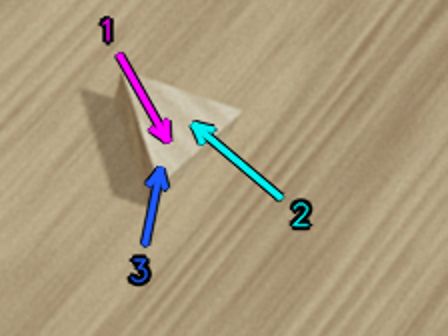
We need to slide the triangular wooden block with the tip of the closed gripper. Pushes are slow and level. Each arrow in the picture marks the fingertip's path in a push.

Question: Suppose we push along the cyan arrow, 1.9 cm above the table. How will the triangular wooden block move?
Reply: It slides, and turns counterclockwise by about 25° (seen from above).
